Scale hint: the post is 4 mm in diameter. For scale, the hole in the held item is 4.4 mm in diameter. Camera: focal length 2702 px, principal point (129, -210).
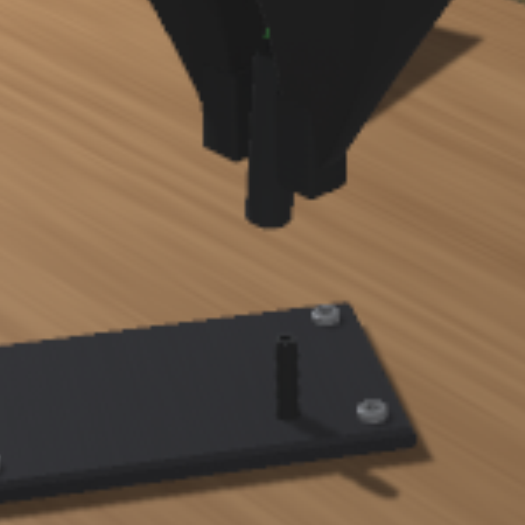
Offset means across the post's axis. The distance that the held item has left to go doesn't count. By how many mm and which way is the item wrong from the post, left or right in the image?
2 mm left
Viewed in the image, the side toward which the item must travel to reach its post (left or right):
Right
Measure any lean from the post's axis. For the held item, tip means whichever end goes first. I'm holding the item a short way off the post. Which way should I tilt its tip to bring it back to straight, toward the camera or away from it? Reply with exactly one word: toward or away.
toward
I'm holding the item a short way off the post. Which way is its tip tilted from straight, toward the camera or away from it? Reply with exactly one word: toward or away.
away
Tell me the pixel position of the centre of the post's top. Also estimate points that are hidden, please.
(285, 338)
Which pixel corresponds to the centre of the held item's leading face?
(268, 217)
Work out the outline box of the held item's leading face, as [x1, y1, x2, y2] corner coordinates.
[244, 204, 292, 230]
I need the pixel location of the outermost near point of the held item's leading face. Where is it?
(268, 230)
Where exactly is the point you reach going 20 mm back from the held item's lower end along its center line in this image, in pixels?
(275, 104)
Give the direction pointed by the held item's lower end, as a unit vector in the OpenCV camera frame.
[-0.03, 0.91, 0.41]
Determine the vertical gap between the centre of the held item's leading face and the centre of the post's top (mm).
23 mm
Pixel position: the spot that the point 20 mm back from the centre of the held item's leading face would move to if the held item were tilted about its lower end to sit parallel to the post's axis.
(265, 99)
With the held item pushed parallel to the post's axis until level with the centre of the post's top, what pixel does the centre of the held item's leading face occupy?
(272, 348)
